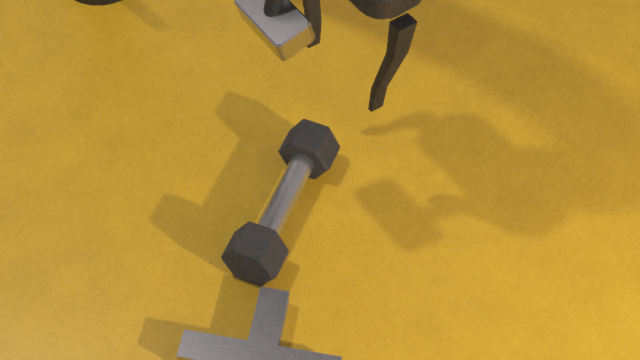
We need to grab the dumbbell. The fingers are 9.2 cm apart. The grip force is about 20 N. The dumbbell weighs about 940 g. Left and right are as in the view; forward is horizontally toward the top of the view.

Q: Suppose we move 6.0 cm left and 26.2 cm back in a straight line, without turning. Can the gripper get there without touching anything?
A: Yes.
